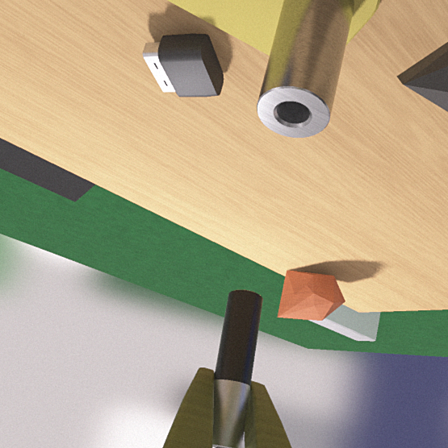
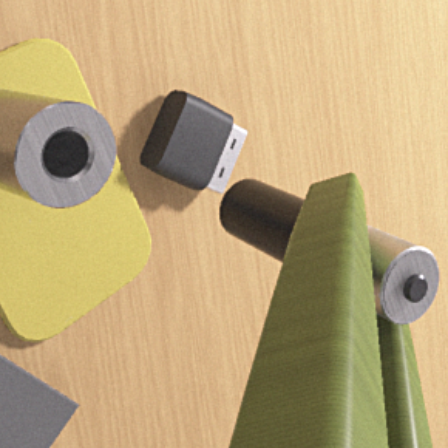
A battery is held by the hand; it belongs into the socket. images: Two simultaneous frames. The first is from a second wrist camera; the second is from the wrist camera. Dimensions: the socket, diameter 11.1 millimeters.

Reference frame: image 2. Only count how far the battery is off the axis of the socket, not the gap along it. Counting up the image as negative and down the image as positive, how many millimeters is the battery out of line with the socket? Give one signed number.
+0.8 mm
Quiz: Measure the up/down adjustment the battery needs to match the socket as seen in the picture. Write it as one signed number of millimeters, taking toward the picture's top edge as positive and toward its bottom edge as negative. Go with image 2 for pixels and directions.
+0.8 mm
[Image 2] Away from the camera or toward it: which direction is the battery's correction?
Toward the camera.
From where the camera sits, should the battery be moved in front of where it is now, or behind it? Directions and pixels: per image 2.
in front
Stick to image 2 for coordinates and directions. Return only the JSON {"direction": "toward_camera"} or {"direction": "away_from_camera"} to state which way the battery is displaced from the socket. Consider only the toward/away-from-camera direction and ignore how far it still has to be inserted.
{"direction": "away_from_camera"}
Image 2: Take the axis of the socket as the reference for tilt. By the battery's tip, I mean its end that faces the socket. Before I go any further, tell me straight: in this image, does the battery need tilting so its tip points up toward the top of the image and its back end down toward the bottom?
No
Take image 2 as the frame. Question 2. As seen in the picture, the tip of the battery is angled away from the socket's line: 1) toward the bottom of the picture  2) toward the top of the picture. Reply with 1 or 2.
2
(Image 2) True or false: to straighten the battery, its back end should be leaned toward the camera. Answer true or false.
false
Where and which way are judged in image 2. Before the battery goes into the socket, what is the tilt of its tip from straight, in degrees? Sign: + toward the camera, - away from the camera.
-7°
